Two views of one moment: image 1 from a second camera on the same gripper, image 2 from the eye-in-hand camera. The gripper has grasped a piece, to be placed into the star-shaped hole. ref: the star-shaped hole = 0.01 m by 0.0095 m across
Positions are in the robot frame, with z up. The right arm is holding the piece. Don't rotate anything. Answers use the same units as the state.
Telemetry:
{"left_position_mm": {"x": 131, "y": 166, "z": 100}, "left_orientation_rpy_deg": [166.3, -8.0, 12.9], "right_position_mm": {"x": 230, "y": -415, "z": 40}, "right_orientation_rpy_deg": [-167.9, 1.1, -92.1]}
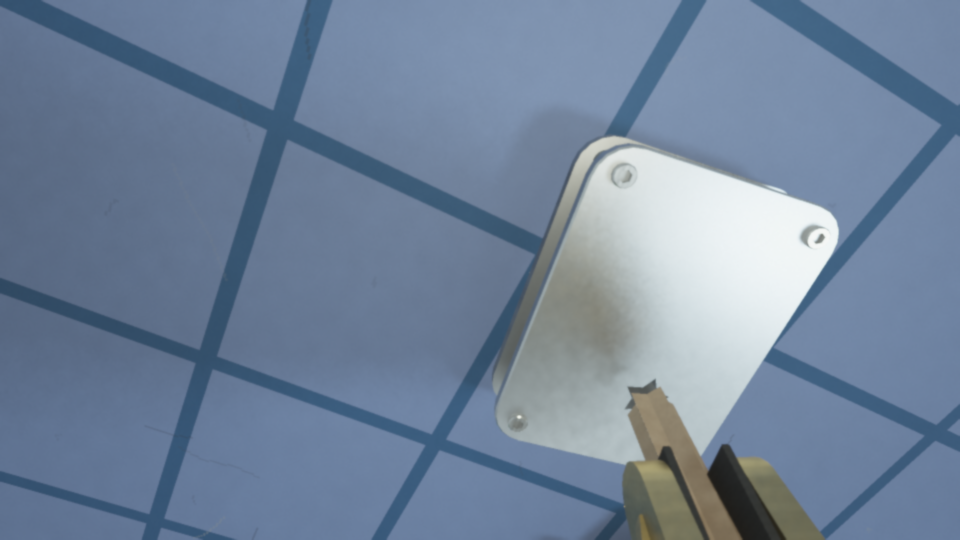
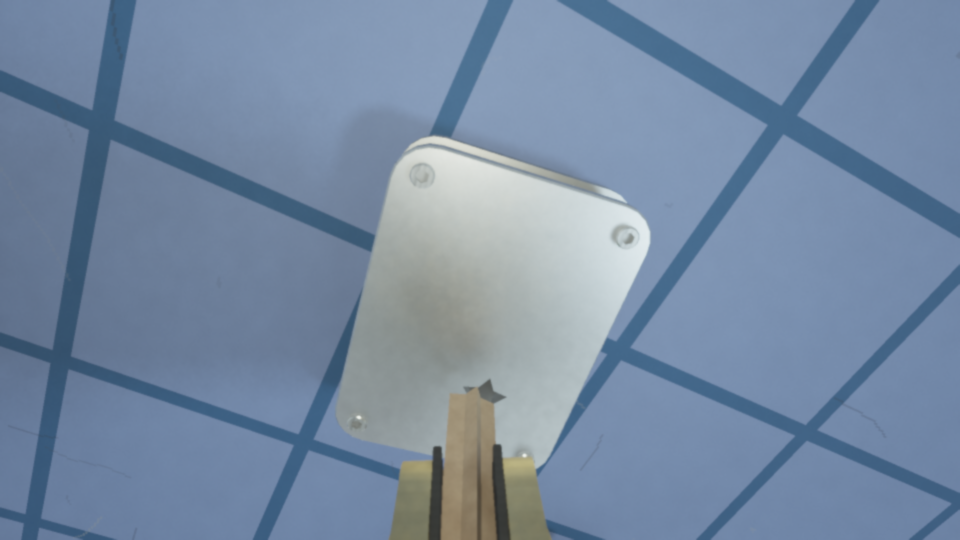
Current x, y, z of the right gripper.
{"x": 230, "y": -415, "z": 40}
